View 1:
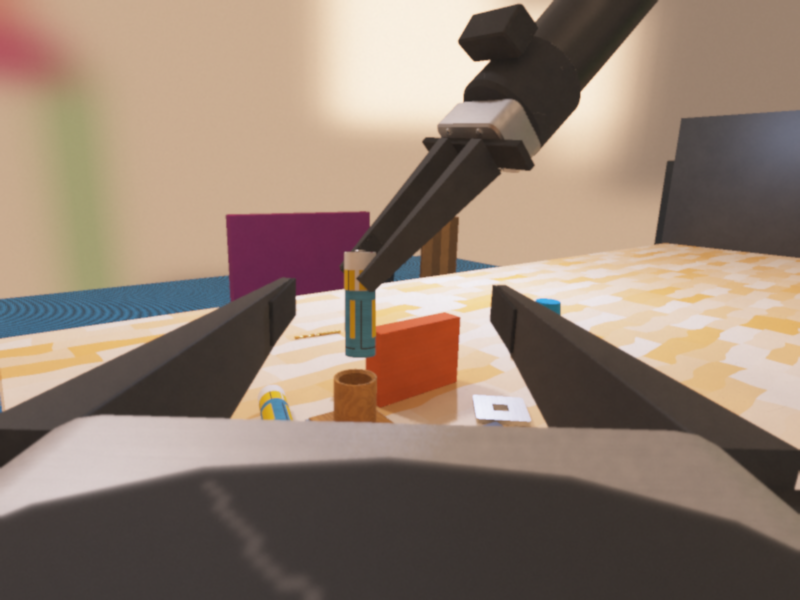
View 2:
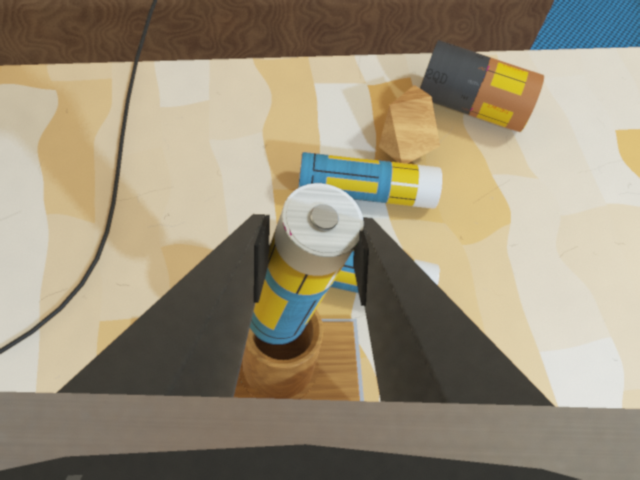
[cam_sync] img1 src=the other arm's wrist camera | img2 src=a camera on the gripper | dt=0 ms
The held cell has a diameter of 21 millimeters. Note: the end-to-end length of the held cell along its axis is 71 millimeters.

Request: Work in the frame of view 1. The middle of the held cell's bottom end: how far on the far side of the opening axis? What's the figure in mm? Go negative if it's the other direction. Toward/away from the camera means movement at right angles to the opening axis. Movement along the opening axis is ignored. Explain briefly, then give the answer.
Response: View 1: tip at (360, 355), opening at (355, 376)
View 2: tip at (276, 315), opening at (283, 328)
Let g be the gap along the axis, d the offset away from view 1's camera, and s the offset to the right in view 1
s ≈ 3.3 mm
In view 1 it looks 14.6 mm out along the axis: 0.92 g + 0.39 d = 14.6
In view 2 it looks -2.8 mm across the axis (right is positive): 0.92 d - 0.38 s = -2.8
Solving: g = 16.6 mm, d = -1.7 mm
Answer: -1.7
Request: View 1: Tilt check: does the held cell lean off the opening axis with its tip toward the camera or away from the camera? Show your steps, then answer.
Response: If it were straight, the held cell would be seen about 69° from end-on
It's seen about 78° from end-on
Its upper end leans 78 - 69 = 9° away from the camera, so its tip points toward the camera
Answer: Toward
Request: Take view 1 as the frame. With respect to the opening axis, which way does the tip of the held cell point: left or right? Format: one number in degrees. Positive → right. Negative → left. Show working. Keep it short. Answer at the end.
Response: Tip at (360, 355)
50 mm back along its center line: (360, 281)
If it were straight, that would be at (360, 283)
The difference has a component of 0.6 px left
At about 1.51 px/mm, that's 0.6 / 1.51 = 0.4 mm
Its upper end leans asin(0.4 / 50) = 0° that way
Answer: 0
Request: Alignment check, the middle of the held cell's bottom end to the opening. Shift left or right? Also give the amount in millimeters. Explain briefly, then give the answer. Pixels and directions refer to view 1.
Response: Tip at (360, 355), opening at (355, 376)
Gap along the axis ≈ 16.6 mm
Pushed straight in, it lands at (360, 377)
Its miss has a component of 4.8 px right
Scale that way ≈ 1.45 px/mm
Offset = 4.8 / 1.45 = 3.3 mm
Answer: Left, 3.3 mm
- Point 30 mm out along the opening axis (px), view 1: (355, 335)
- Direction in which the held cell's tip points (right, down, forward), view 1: [-0.01, 0.99, 0.10]
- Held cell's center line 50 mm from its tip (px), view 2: (306, 253)
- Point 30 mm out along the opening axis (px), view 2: (287, 292)
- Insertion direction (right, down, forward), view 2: [-0.10, 0.51, 0.85]
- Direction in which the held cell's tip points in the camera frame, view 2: [-0.23, 0.45, 0.86]
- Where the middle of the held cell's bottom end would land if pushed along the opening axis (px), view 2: (274, 333)
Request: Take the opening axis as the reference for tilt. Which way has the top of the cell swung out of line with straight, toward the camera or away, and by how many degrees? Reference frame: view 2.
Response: Toward the camera, 3°
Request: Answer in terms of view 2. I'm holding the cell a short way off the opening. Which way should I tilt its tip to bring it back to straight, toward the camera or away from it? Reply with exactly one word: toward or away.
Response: toward
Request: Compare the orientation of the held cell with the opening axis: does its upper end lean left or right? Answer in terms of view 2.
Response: Right
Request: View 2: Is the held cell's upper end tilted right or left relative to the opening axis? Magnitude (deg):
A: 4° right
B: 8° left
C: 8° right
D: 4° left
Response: C
